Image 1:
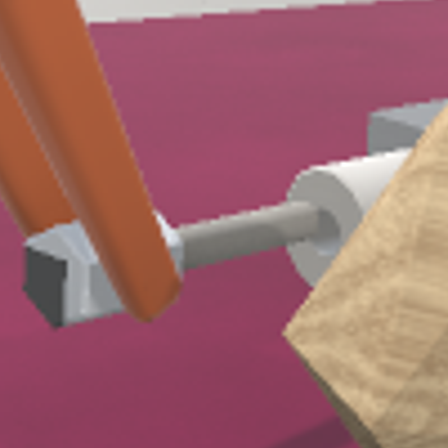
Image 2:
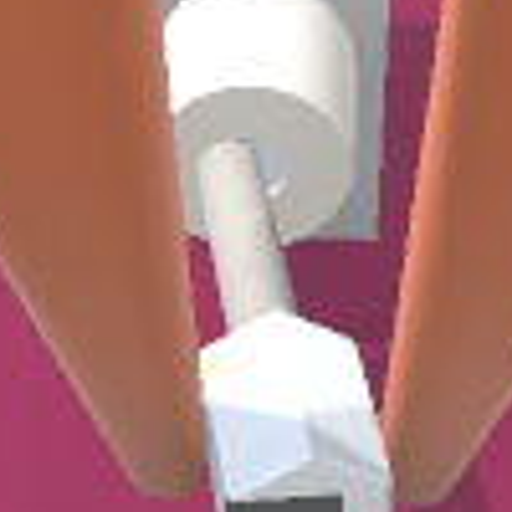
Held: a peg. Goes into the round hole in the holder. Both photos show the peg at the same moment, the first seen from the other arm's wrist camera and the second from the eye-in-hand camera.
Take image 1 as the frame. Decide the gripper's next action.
Swing the peg's back end 9.4 degrees away from the camera, pivoting on its tip. Move the peg 2.3 mm down in the image and 1.0 mm towards the camera. Then push it straight in.
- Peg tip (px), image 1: (303, 220)
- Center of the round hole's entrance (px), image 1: (324, 232)
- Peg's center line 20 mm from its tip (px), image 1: (205, 243)
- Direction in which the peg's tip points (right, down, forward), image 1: [0.60, -0.08, 0.79]
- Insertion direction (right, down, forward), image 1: [0.72, -0.10, 0.69]
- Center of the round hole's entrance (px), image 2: (250, 169)
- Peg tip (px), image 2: (228, 169)
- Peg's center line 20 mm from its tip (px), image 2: (258, 300)
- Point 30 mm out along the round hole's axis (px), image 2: (238, 392)
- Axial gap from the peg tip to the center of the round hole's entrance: 2.4 mm
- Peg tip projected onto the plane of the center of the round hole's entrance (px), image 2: (229, 153)
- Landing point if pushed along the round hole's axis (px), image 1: (316, 217)
